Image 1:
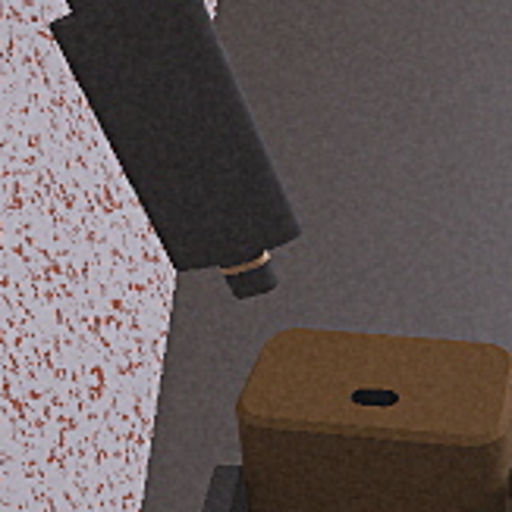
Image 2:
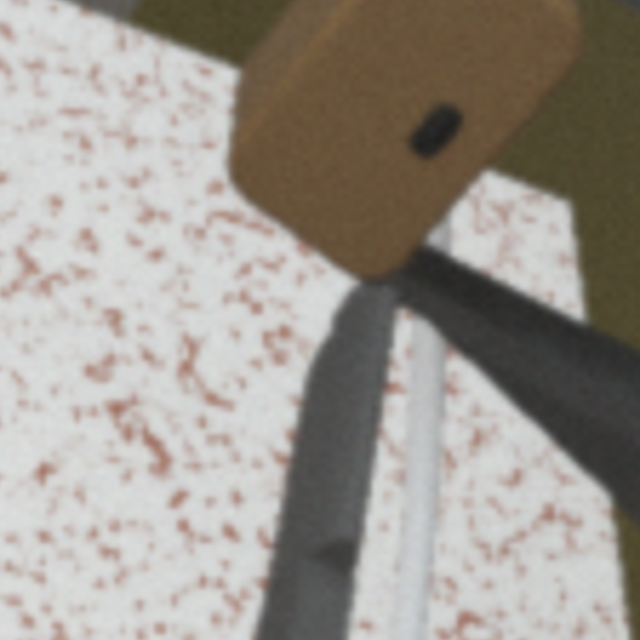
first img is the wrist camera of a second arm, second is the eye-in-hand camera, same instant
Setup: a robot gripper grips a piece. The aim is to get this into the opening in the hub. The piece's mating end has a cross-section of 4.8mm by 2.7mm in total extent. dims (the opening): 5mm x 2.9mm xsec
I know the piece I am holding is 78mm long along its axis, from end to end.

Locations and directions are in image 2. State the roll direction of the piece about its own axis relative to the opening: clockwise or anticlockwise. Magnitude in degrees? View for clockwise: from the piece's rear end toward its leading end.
10 degrees anticlockwise
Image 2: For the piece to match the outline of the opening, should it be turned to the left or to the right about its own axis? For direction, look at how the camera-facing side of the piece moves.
right
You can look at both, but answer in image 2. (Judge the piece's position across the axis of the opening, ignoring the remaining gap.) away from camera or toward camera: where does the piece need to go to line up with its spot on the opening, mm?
toward camera, 8.7 mm
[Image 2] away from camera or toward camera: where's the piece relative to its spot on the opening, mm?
away from camera, 8.7 mm
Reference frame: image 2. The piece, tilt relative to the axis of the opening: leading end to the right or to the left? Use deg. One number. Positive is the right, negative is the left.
8
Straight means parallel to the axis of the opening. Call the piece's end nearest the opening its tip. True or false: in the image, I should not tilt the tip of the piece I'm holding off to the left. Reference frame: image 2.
False
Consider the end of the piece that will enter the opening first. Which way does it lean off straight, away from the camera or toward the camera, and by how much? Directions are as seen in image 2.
Toward the camera, 15°
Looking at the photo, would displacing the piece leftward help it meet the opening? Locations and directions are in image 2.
No
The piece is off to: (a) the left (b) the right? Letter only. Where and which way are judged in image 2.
a
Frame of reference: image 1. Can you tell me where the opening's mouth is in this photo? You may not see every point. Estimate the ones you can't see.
[374, 397]
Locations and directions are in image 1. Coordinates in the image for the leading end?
[256, 288]
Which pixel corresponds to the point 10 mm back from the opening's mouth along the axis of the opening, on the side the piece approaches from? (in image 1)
[370, 317]
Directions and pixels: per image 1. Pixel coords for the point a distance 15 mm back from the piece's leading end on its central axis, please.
[195, 159]
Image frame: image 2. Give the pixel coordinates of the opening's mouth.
[436, 131]
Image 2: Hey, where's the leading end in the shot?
[357, 305]
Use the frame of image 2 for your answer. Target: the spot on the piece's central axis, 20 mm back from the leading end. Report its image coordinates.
[326, 486]
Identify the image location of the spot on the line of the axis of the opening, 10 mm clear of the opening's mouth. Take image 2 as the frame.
[441, 178]
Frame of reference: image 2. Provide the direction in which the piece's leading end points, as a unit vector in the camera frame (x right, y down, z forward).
[0.14, -0.73, 0.66]
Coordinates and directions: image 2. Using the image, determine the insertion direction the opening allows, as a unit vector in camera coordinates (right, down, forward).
[0.03, -0.54, 0.84]
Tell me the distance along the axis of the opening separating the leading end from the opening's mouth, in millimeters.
12.9
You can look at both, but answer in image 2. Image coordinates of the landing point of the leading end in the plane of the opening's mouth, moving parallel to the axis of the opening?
[356, 239]
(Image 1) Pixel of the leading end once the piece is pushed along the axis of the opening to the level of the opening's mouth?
[268, 392]
